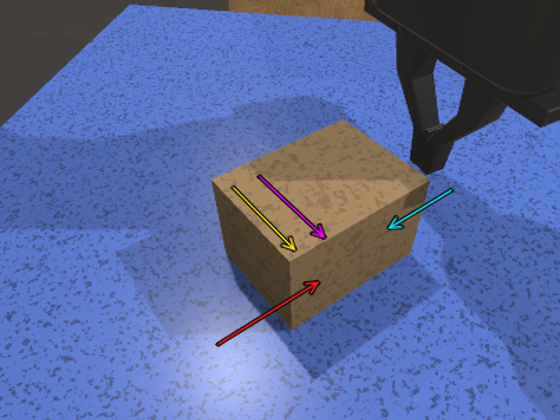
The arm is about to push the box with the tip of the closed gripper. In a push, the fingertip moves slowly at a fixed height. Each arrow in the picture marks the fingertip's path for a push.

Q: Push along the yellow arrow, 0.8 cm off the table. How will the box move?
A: It slides, and turns counterclockwise by about 45° (seen from above).
